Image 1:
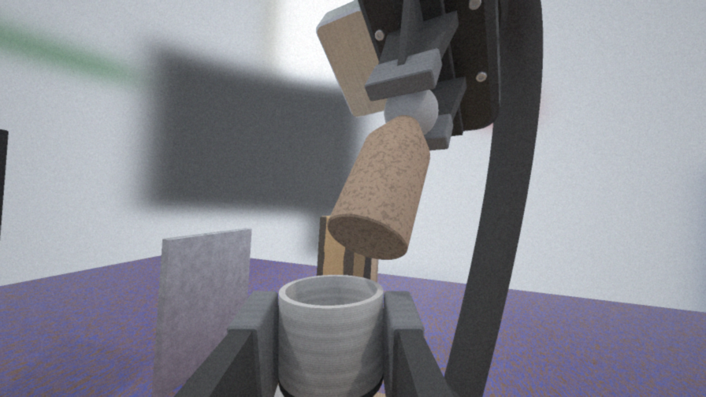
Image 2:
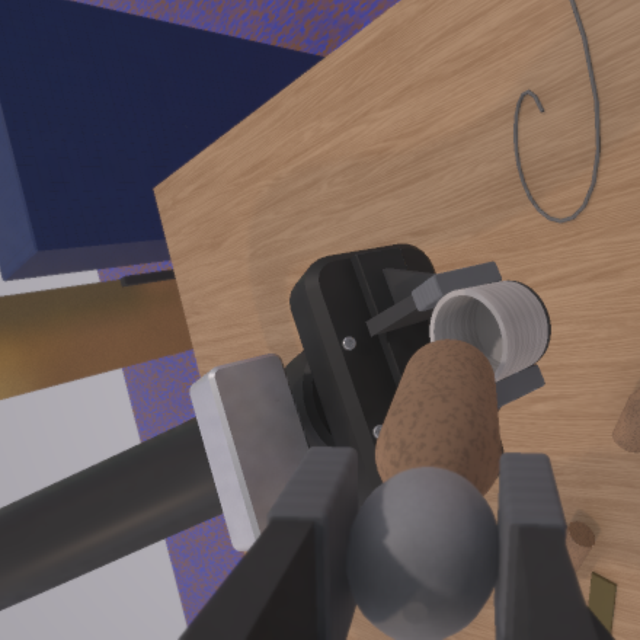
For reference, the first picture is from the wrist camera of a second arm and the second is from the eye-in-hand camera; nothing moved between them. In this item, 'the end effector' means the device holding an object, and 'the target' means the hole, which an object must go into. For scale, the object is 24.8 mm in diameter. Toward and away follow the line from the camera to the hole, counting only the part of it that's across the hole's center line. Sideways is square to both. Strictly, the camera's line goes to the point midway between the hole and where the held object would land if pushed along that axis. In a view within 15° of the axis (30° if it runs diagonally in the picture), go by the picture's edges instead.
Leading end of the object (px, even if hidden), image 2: x=449, y=382
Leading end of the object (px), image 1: x=365, y=240
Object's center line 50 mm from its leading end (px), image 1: x=403, y=131
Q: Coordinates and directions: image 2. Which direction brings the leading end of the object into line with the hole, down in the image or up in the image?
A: Up
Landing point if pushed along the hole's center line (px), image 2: x=480, y=369
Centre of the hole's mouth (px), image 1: x=331, y=288
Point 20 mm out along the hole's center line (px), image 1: x=331, y=219
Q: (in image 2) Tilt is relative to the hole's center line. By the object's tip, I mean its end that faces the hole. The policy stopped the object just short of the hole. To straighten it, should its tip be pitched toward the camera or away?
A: Its tip should be pitched toward the camera.
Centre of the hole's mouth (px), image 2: x=466, y=339
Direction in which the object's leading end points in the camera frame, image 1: [-0.33, 0.78, -0.54]
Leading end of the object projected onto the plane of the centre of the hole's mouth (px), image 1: x=365, y=287
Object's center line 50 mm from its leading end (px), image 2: x=432, y=497
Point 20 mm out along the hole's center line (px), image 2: x=418, y=354
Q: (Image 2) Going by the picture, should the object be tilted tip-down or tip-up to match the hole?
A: tip-down
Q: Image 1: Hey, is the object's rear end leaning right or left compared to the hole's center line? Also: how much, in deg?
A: Right, 20°
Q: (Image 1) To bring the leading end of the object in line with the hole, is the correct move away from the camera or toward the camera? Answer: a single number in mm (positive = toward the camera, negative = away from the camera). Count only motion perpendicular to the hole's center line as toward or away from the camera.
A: +1
